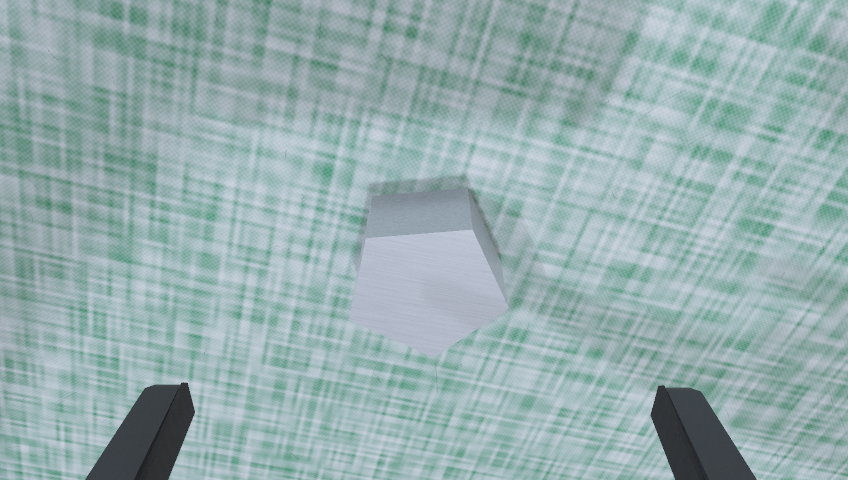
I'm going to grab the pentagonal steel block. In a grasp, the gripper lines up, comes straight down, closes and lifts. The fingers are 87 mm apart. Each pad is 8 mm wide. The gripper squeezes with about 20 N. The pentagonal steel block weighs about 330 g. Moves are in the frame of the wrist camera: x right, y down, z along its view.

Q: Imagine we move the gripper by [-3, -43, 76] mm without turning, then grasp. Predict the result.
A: A finger catches its edge, and pushes it aside.
